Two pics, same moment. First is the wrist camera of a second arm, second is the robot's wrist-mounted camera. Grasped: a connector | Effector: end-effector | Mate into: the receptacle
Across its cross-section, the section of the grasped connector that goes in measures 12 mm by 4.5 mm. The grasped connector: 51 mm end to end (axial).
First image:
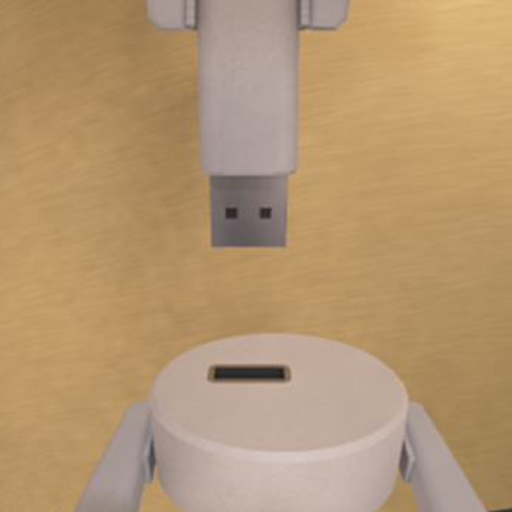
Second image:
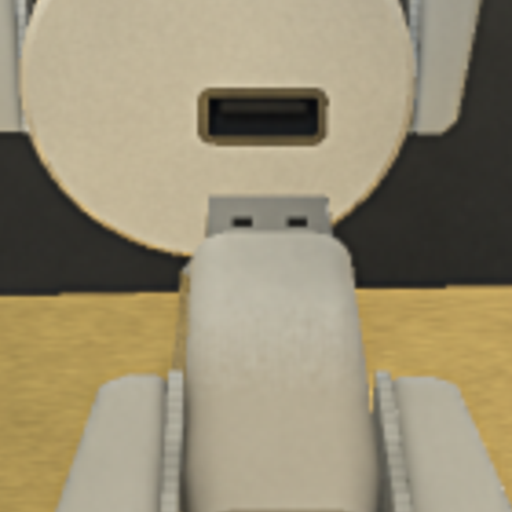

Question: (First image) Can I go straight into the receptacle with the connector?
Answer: Yes. It's lined up and straight, so guide it straight in.
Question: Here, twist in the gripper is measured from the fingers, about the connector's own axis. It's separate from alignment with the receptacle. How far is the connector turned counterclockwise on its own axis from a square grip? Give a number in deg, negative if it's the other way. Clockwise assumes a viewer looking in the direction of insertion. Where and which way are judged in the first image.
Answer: 0
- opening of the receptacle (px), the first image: (249, 373)
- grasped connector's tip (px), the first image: (248, 244)
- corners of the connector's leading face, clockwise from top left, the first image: (212, 241), (285, 241), (286, 248), (210, 248)
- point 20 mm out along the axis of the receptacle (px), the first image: (248, 265)
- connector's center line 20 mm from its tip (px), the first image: (248, 122)
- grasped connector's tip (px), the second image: (267, 214)
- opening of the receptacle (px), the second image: (262, 116)
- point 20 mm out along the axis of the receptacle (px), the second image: (266, 197)
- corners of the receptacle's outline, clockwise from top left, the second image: (207, 95), (318, 96), (317, 137), (207, 136)
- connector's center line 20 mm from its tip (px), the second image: (273, 322)
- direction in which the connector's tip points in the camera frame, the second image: [0.00, -0.58, 0.81]
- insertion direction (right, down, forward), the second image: [0.00, -0.58, 0.81]
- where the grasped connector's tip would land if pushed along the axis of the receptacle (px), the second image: (262, 116)
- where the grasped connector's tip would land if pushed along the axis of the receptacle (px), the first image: (249, 373)
